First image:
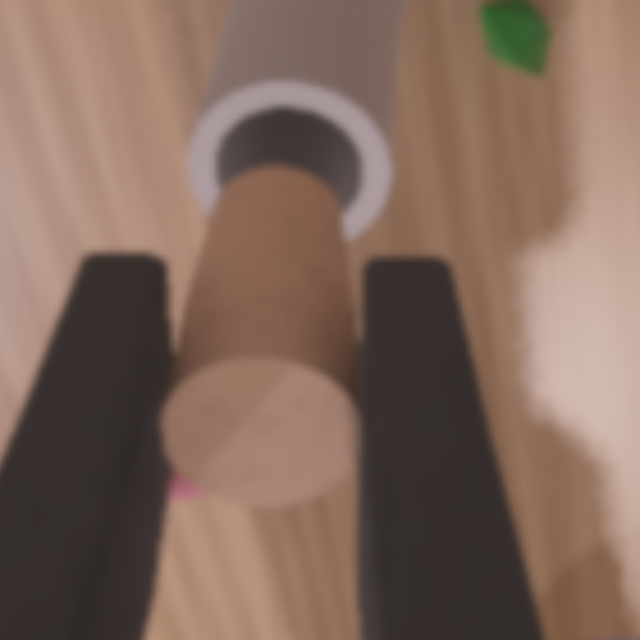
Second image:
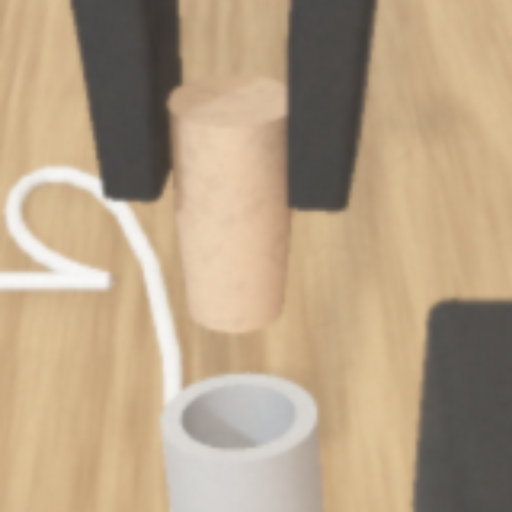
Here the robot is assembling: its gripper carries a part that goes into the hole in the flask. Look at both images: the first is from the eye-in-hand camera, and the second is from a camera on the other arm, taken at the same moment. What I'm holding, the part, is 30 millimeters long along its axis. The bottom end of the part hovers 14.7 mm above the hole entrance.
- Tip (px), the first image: [277, 222]
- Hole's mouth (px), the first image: [288, 170]
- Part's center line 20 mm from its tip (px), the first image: [266, 356]
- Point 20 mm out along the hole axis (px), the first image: [268, 287]
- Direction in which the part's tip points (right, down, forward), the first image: [0.07, -0.52, 0.85]
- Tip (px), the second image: [236, 307]
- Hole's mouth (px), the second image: [238, 416]
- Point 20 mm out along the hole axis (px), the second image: [226, 286]
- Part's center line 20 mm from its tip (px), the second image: [233, 172]
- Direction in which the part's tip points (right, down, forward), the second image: [0.05, 0.90, 0.44]
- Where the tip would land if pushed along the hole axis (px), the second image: [244, 401]
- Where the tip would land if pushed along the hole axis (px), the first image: [291, 140]
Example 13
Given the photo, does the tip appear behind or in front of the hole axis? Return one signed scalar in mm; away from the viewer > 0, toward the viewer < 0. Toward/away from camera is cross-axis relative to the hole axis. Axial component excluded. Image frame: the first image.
-3.6
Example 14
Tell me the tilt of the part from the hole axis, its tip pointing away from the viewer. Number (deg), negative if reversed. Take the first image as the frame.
1
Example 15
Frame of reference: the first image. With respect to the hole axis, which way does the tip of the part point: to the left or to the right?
Left
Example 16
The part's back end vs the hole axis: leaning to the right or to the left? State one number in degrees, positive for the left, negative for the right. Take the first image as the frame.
-3
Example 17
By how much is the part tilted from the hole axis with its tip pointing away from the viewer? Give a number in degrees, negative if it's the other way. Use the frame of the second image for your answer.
0
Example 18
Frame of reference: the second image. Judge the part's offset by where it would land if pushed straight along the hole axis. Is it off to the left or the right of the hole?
right
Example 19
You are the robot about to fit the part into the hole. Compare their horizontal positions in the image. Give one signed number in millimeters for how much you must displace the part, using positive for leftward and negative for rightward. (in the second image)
+1.0 mm
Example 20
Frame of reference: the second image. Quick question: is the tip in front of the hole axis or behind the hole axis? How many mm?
3.5 mm behind
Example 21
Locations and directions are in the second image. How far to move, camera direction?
3.5 mm toward the camera.
